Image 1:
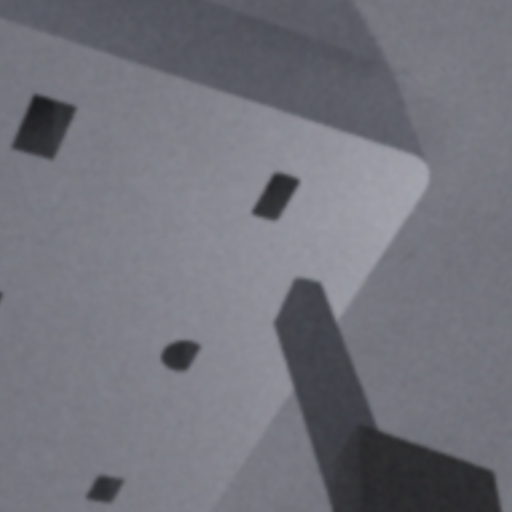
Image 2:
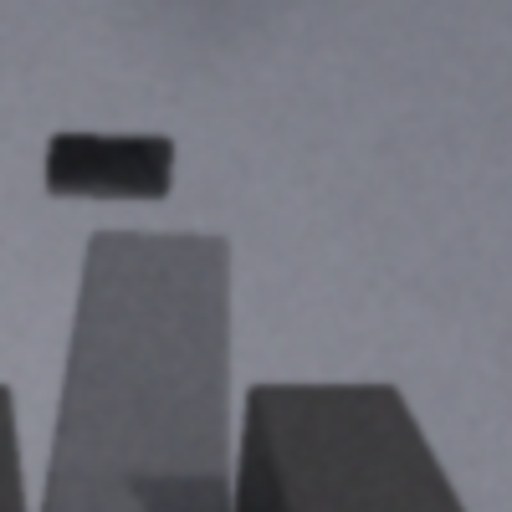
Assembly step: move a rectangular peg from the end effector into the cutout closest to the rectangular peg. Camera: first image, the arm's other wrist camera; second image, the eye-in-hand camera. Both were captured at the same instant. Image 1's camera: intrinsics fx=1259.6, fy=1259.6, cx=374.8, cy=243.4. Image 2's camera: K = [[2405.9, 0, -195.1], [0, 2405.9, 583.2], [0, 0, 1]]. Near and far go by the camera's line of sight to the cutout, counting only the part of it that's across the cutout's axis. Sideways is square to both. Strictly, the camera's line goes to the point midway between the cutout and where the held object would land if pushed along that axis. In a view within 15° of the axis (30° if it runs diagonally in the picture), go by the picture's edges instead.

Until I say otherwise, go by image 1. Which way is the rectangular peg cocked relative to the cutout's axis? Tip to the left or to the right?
Left
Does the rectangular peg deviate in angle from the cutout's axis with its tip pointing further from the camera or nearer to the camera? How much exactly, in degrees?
8° further
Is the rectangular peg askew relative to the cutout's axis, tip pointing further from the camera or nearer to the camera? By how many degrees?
8° further
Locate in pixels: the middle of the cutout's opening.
[275, 196]
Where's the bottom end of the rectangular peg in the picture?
[297, 304]
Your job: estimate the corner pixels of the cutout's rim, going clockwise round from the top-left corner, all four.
[275, 170], [302, 179], [276, 221], [250, 214]
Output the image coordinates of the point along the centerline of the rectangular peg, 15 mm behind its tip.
[325, 382]
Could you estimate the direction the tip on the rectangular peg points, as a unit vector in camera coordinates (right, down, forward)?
[-0.25, -0.52, 0.82]
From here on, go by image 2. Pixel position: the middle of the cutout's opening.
[109, 167]
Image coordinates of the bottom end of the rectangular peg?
[157, 266]
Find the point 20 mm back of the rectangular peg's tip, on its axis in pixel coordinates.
[145, 398]
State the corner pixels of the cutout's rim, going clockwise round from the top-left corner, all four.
[48, 132], [175, 136], [169, 200], [44, 196]
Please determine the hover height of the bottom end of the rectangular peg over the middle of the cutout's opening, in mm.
20.3
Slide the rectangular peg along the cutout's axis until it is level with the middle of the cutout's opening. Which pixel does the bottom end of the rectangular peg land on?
[109, 168]
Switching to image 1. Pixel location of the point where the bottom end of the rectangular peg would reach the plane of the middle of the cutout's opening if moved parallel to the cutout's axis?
[275, 196]
